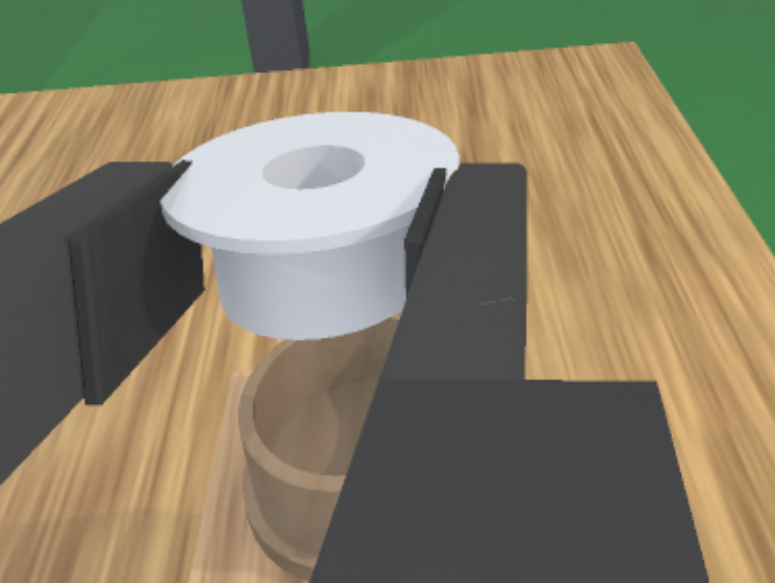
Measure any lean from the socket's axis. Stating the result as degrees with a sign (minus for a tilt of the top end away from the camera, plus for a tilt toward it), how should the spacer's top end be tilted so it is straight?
+8°

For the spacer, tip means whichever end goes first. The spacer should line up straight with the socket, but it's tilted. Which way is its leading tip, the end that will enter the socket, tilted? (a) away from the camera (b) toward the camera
b

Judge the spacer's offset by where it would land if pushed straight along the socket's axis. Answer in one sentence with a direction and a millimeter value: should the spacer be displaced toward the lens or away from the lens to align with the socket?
It should be displaced 5.3 mm away from the lens.

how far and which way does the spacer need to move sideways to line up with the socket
2.4 mm right

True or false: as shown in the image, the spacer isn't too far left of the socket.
False

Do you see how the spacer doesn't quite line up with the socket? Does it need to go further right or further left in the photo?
It needs to go further right.

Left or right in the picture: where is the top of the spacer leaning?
Right
